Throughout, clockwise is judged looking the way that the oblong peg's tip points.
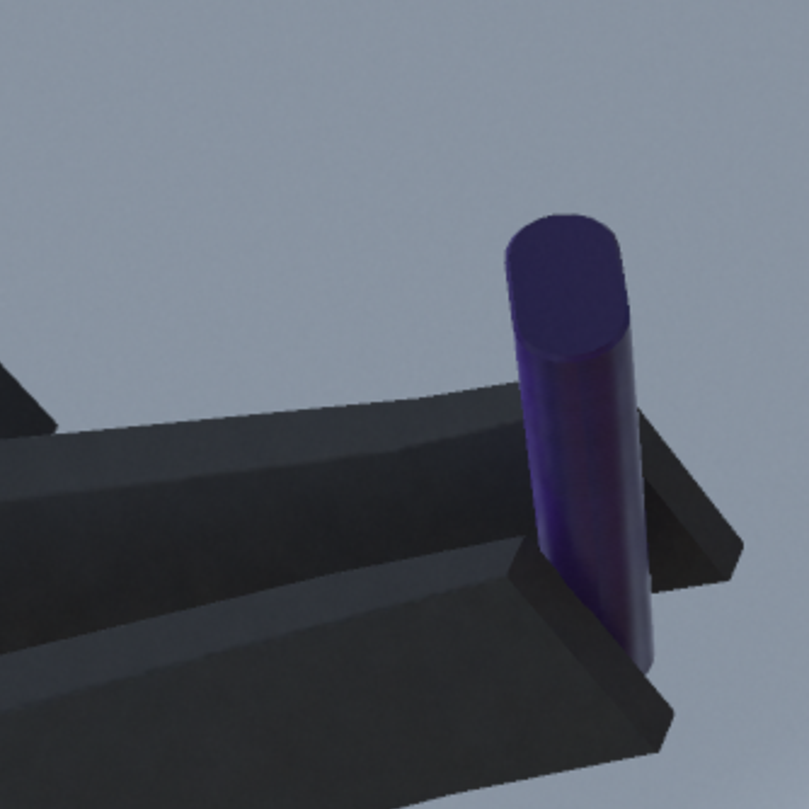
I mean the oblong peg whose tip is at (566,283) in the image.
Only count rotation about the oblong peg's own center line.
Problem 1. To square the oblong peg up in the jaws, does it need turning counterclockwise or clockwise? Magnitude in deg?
counterclockwise, 26°
